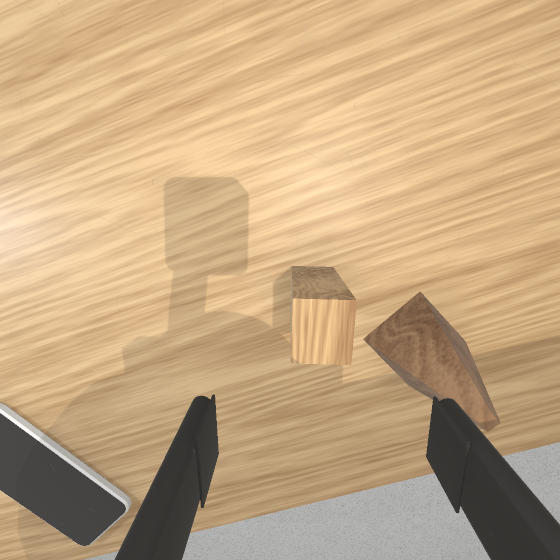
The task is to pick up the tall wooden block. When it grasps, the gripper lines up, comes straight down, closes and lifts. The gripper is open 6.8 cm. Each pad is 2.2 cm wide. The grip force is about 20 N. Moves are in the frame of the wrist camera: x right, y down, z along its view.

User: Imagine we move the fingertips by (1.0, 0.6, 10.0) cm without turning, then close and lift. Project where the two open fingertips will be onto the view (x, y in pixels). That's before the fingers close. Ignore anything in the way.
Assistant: (264, 362) and (370, 362)

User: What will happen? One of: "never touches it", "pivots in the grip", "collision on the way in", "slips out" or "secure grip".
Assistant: never touches it

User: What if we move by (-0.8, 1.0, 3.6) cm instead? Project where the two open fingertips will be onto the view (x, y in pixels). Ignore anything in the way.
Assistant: (214, 408) and (370, 410)

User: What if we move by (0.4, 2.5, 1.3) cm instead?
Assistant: (234, 476) and (422, 479)
